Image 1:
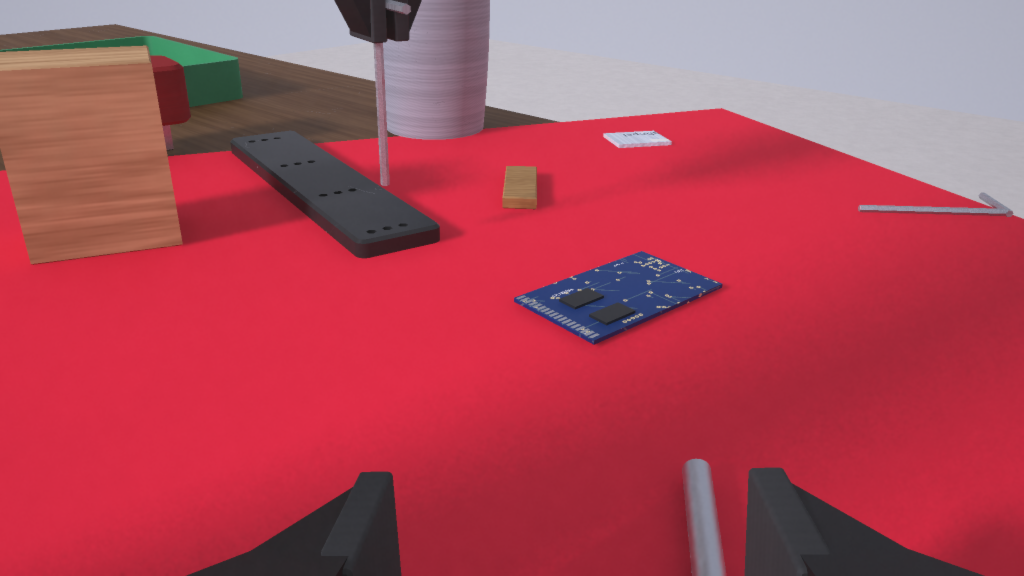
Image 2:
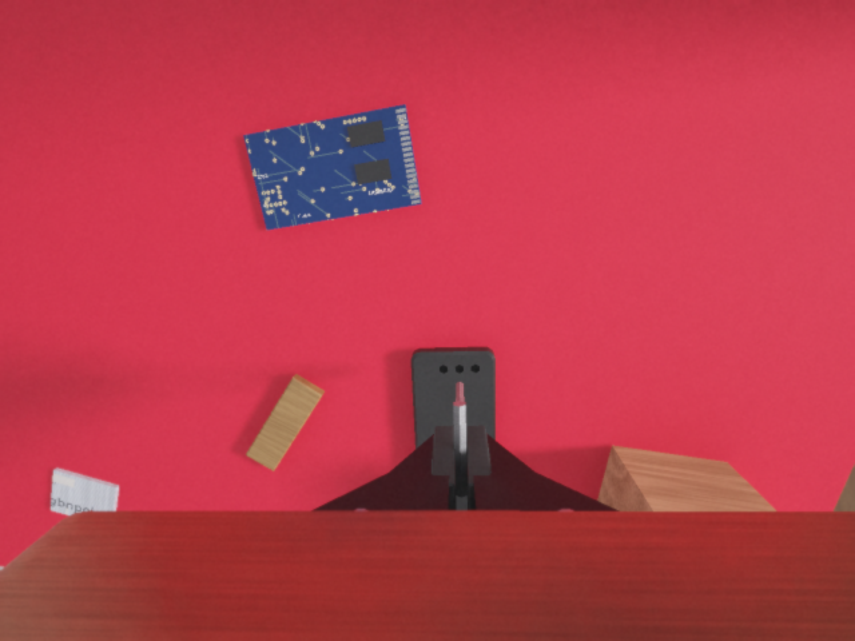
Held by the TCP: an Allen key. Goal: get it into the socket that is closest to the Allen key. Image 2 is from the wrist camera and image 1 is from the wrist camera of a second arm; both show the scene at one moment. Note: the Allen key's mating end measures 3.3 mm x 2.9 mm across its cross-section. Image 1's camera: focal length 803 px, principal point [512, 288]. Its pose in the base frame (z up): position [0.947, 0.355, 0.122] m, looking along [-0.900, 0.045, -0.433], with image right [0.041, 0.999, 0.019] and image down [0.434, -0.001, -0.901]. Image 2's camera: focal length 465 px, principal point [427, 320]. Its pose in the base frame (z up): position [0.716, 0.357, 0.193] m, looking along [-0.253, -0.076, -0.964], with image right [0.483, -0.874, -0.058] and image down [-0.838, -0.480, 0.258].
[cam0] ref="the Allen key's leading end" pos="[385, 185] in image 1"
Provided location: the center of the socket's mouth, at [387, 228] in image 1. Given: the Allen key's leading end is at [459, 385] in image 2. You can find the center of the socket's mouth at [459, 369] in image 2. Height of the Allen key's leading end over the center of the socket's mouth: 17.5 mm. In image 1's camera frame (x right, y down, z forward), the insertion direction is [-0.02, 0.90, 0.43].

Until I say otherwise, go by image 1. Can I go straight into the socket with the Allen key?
Yes. It's lined up and straight, so guide it straight in.
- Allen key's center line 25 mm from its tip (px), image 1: [382, 119]
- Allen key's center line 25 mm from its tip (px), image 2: [460, 414]
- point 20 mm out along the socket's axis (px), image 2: [459, 387]
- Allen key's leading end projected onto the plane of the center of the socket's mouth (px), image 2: [459, 369]
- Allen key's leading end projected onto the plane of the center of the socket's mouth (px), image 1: [387, 228]

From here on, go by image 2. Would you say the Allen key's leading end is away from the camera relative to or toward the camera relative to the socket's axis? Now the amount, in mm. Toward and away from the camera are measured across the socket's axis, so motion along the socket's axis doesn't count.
0 mm
